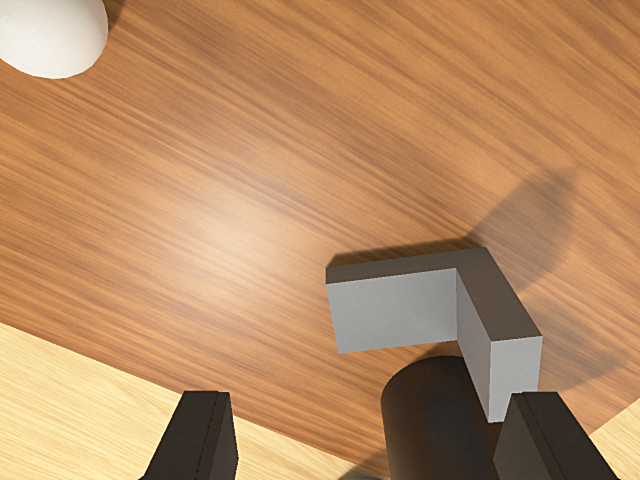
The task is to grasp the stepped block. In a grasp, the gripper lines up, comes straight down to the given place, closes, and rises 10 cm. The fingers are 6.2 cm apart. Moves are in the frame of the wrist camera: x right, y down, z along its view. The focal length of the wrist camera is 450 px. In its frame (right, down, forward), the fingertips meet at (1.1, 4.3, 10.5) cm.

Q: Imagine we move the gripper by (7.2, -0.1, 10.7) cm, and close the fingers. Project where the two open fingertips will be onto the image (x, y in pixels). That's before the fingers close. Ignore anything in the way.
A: (429, 329) and (561, 329)

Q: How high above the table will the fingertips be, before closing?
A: 3.7 cm

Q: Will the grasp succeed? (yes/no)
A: yes

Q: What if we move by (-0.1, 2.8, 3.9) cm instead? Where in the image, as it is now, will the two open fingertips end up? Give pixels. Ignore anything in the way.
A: (254, 463) and (448, 464)
